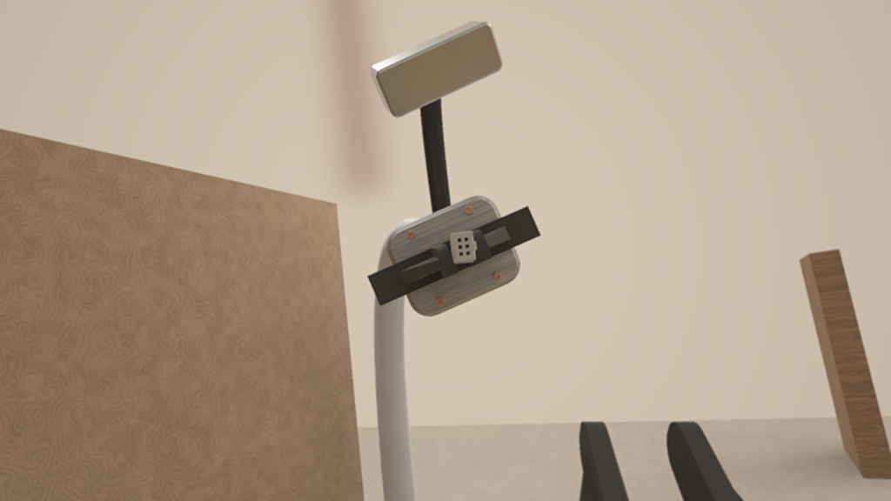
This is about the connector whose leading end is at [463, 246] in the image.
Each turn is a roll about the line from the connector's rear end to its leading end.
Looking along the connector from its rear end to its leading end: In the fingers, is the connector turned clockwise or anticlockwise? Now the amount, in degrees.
anticlockwise, 17°

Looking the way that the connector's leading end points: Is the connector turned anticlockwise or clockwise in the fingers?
anticlockwise
